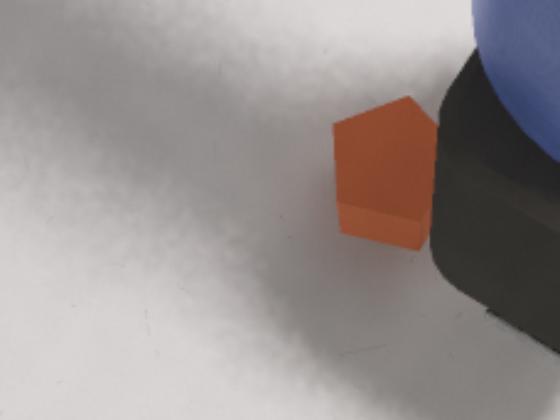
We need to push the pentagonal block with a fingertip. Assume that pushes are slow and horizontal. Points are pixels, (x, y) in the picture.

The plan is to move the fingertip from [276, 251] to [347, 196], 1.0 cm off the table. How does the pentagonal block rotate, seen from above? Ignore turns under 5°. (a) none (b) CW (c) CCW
a
